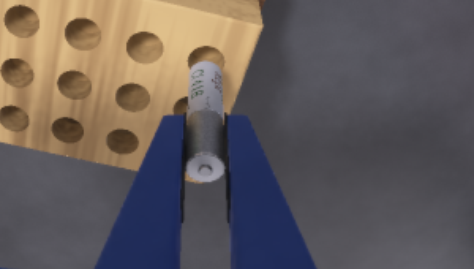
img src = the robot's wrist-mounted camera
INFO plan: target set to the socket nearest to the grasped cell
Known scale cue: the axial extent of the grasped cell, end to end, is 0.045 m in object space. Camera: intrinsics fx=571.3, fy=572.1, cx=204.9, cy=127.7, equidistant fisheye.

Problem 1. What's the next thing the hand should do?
Shift the grasped cell 0.0040 m to the far side. Then slide it straight in.
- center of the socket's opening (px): (206, 62)
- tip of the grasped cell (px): (205, 74)
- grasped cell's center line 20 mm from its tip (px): (205, 112)
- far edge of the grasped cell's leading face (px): (205, 87)
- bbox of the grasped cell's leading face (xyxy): [189, 61, 221, 87]
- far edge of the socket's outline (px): (206, 77)
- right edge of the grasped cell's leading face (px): (221, 74)
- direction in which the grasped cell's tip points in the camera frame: [0.00, -0.63, 0.78]
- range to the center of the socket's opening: 19.6 cm
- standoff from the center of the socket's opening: 0.0137 m
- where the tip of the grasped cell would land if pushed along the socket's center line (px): (205, 52)
